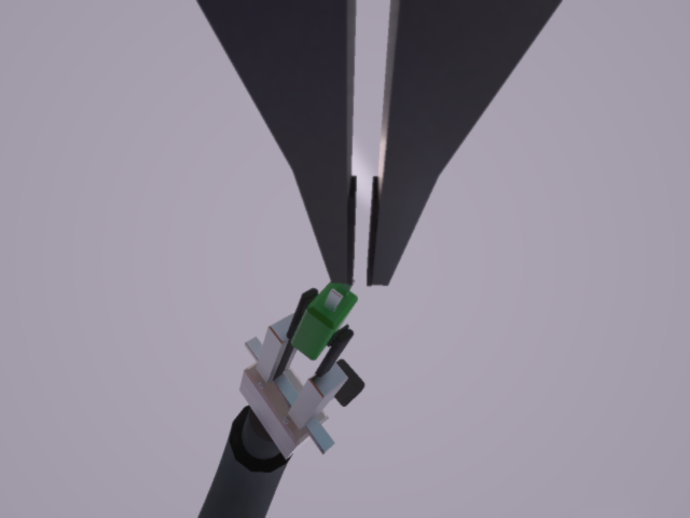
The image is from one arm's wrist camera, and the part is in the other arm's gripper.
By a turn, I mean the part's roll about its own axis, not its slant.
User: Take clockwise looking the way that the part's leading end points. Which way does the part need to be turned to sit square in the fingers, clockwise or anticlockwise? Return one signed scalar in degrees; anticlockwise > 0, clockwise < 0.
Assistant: 15.6
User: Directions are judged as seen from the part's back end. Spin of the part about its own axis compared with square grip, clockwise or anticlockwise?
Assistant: clockwise
